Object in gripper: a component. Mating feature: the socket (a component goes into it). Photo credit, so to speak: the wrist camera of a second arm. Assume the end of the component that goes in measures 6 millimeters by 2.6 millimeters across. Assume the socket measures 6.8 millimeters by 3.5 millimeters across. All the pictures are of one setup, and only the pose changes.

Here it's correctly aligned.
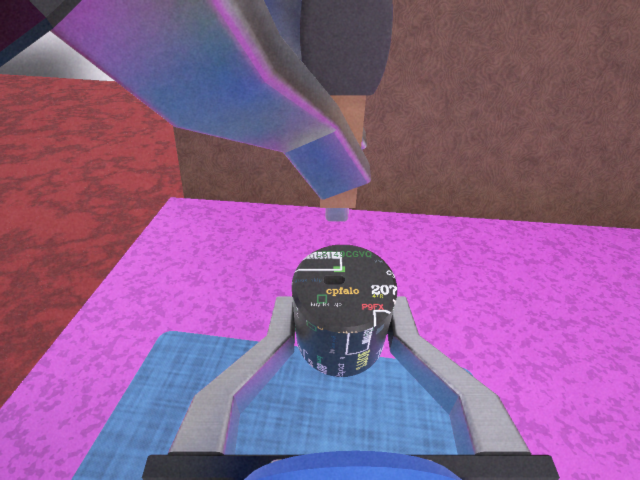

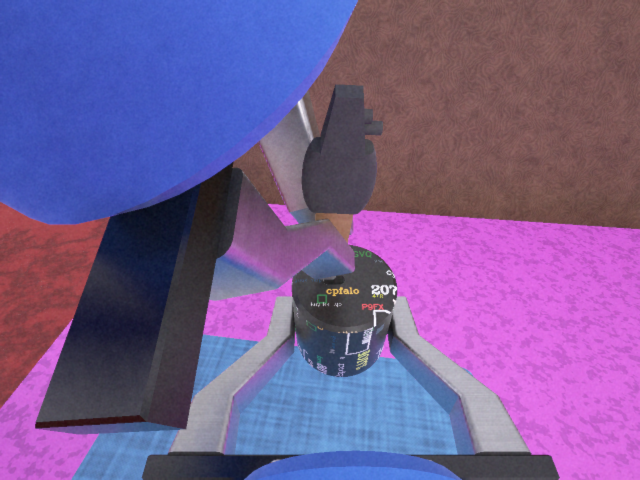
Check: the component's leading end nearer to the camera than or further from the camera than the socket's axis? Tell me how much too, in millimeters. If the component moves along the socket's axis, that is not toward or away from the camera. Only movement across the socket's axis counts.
0 mm
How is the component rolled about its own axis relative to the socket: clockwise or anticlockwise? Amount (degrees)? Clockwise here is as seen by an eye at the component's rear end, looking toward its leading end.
Clockwise, 1°

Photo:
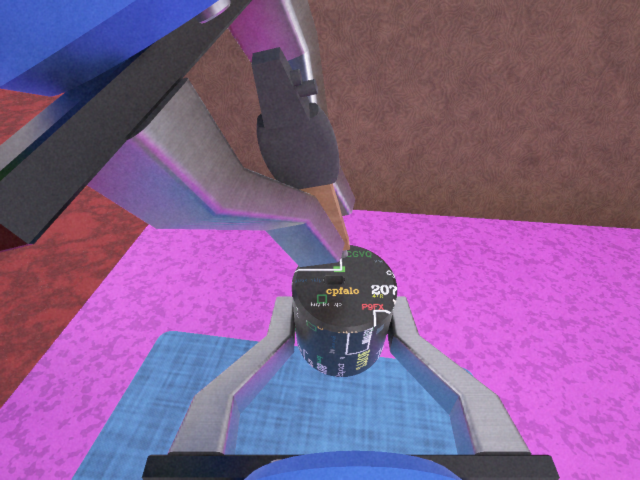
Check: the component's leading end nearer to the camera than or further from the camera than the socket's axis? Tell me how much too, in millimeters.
Further, 4 mm
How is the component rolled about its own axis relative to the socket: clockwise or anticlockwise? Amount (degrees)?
Anticlockwise, 1°

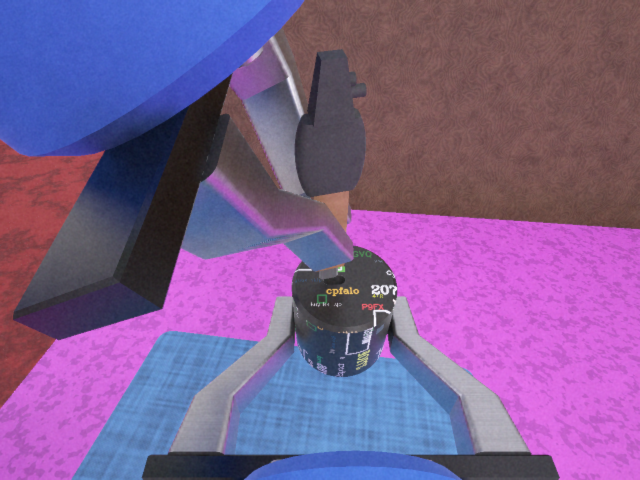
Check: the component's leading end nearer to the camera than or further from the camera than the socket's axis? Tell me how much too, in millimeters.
0 mm
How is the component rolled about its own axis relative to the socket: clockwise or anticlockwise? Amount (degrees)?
Anticlockwise, 14°

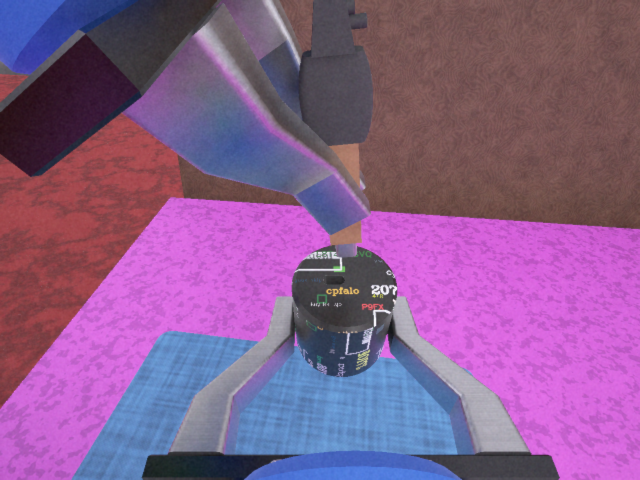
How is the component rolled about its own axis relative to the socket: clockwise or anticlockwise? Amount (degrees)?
Anticlockwise, 1°

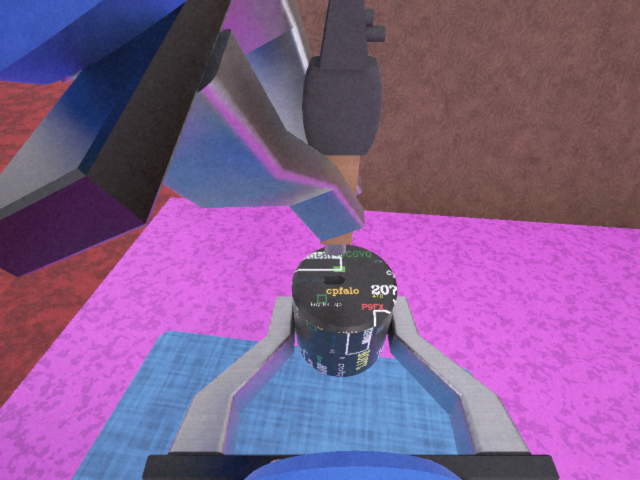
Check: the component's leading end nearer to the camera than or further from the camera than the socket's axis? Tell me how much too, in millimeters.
0 mm
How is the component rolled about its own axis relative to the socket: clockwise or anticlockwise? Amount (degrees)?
0°

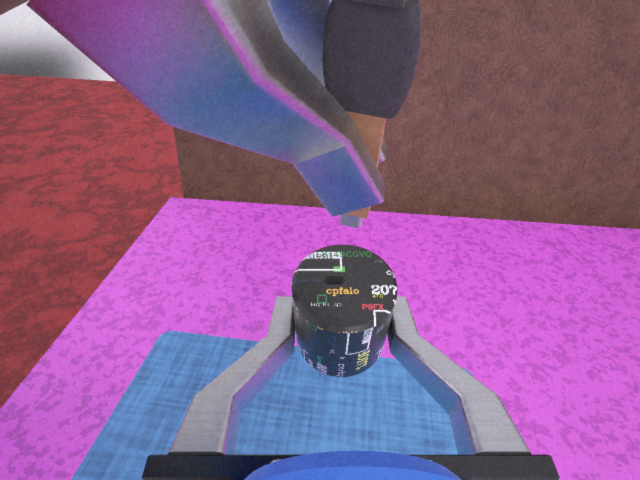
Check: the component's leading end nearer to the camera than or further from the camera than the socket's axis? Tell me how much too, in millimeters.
Nearer, 1 mm
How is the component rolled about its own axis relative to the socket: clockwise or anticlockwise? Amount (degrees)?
Clockwise, 16°

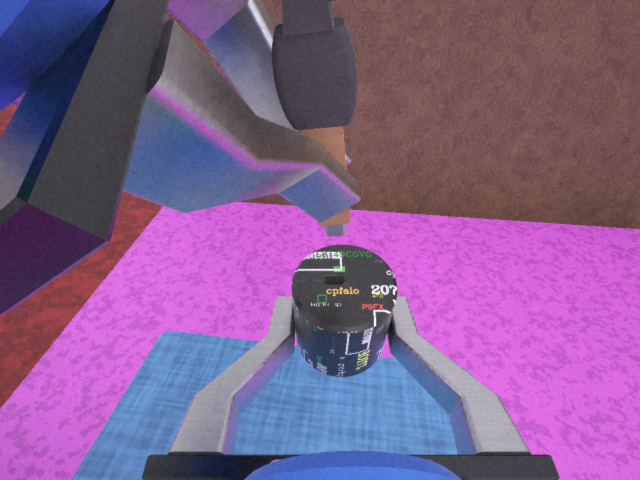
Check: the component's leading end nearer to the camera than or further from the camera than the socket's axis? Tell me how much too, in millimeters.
Further, 2 mm
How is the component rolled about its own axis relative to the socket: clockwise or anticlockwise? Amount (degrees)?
Clockwise, 1°
